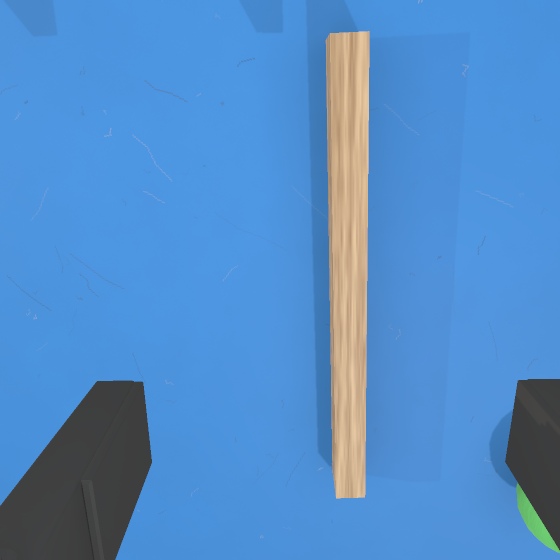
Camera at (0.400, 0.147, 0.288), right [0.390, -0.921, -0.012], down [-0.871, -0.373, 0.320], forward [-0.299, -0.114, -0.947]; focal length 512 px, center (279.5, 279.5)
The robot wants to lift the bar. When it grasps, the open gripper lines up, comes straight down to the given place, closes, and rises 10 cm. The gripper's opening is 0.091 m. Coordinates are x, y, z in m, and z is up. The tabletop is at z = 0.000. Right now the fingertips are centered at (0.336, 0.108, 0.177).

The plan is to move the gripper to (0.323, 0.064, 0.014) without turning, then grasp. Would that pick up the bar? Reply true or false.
true
